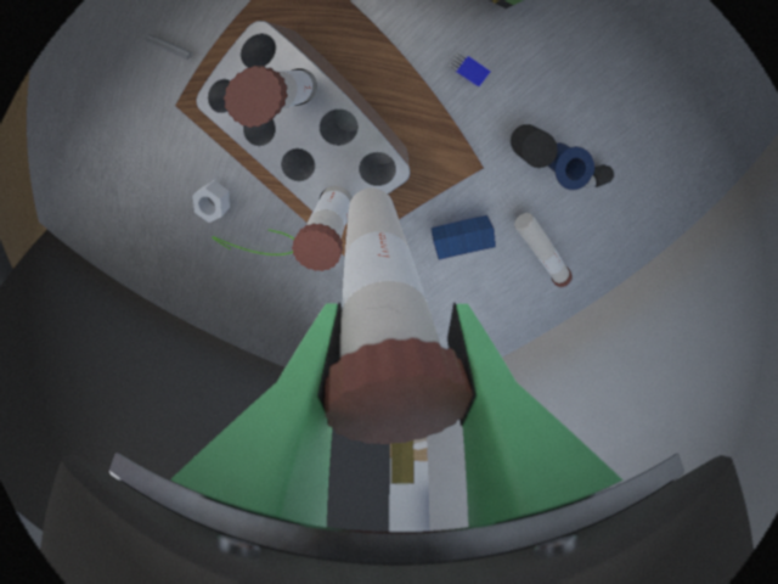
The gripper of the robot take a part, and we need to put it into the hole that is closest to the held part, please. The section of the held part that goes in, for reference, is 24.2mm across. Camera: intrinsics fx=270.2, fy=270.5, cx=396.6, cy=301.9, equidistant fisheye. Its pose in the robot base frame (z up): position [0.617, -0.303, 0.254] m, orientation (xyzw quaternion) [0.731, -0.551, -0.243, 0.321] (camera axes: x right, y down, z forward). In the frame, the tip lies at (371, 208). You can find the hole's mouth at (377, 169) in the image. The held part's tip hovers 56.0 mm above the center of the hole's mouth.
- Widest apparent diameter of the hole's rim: 38 px
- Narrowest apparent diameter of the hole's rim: 34 px
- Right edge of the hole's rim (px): (396, 172)
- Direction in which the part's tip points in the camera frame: [-0.13, -0.63, 0.77]
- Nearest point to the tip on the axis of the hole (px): (371, 202)

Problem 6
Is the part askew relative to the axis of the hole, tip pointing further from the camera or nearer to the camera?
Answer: Further

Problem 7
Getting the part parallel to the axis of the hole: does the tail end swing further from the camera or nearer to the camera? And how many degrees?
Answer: Further, 9°

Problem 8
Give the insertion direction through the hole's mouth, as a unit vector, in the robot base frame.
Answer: [0.00, 0.00, -1.00]

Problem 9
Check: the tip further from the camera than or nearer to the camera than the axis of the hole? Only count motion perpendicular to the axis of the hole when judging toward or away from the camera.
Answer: Further

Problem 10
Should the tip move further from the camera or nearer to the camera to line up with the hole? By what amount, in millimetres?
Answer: Nearer, 3 mm

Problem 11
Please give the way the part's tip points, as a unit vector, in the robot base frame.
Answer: [-0.17, 0.08, -0.98]

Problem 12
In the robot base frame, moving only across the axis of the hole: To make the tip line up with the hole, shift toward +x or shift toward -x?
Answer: +x

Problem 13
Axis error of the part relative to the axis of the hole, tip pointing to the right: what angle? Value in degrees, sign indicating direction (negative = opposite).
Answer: -6
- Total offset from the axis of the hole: 3 mm
